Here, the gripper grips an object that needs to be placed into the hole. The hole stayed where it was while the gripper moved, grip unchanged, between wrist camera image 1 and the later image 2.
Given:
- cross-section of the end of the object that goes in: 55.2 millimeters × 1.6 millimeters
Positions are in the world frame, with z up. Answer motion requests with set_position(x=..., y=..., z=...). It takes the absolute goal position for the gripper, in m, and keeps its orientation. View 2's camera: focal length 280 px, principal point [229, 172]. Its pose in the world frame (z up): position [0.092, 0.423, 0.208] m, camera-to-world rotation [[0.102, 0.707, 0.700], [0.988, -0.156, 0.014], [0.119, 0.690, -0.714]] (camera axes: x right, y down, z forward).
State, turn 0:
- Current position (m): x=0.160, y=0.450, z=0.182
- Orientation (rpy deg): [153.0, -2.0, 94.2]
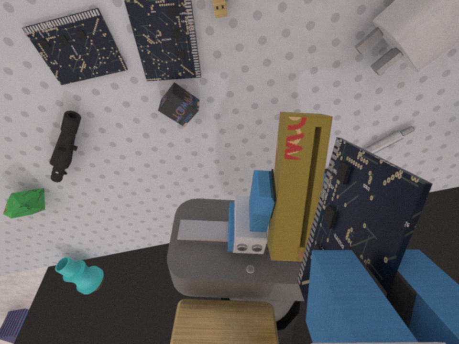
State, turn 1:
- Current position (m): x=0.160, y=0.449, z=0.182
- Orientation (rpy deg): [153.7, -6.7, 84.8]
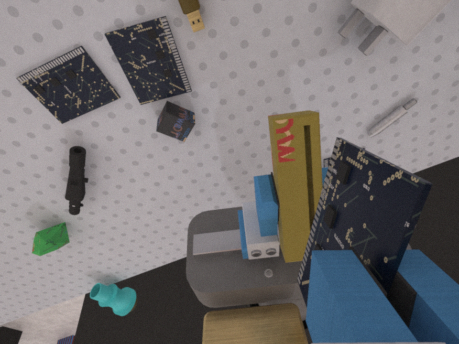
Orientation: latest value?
[153.7, -6.7, 84.8]
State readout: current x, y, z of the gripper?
x=0.160, y=0.449, z=0.182
